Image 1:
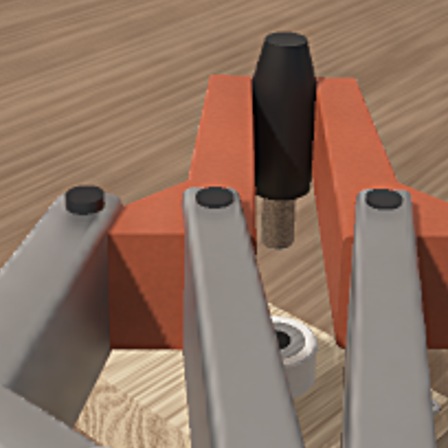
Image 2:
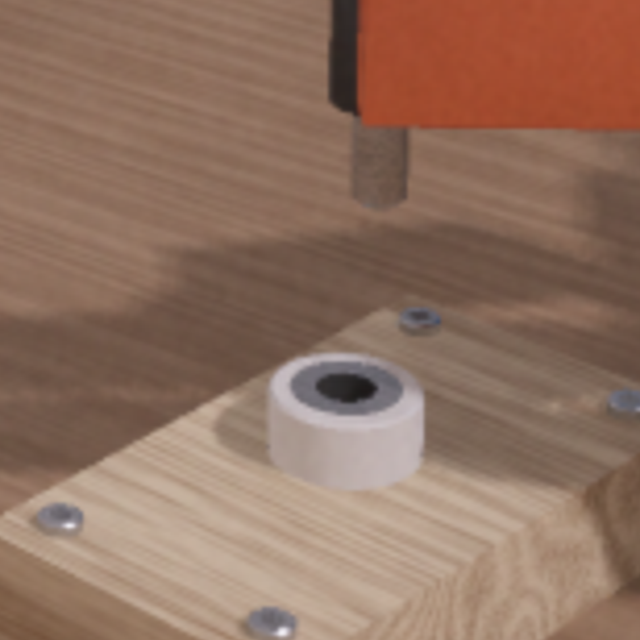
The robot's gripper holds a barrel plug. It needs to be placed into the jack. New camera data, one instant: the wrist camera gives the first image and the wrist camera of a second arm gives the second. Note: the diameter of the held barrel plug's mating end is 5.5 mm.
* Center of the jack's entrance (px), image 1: (273, 340)
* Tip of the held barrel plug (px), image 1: (277, 244)
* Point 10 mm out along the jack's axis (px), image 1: (275, 291)
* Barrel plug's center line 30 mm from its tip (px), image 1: (284, 77)
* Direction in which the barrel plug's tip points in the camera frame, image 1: [-0.06, 0.93, 0.35]
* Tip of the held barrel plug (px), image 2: (378, 201)
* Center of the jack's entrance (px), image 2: (346, 388)
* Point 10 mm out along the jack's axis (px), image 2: (348, 298)
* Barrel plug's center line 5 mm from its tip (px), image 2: (380, 154)
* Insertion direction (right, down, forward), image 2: [0.05, 0.94, 0.35]
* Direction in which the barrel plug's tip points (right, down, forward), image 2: [0.05, 0.94, 0.35]
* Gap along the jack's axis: 20.8 mm
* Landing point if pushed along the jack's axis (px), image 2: (373, 389)
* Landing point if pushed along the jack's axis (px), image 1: (272, 349)
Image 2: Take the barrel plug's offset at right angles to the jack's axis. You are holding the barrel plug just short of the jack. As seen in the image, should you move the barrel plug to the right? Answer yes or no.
No
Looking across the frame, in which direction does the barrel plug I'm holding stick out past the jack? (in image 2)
To the right.
